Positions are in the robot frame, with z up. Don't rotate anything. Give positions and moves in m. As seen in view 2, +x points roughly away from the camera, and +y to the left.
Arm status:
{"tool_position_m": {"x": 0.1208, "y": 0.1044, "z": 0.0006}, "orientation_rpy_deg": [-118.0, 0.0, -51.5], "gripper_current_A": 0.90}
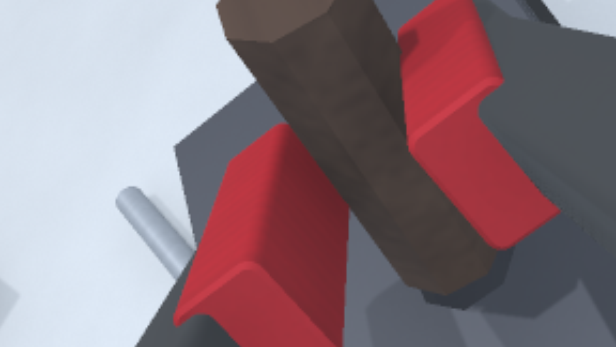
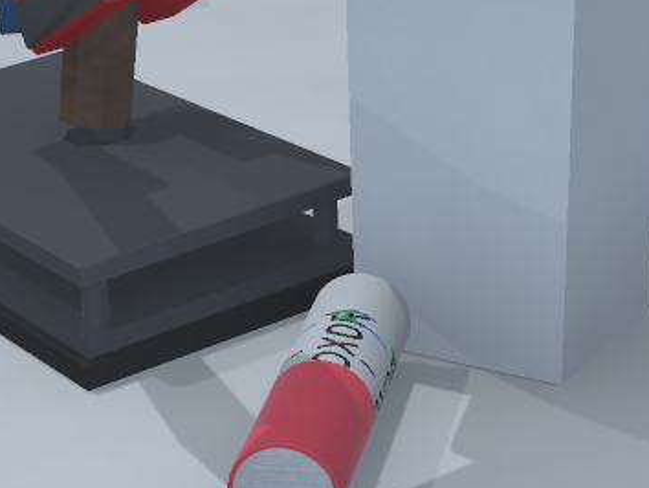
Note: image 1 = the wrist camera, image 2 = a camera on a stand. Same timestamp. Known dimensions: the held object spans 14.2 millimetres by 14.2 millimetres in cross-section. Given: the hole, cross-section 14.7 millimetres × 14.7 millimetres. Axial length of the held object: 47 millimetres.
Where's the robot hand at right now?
{"x": 0.1208, "y": 0.1044, "z": 0.0006}
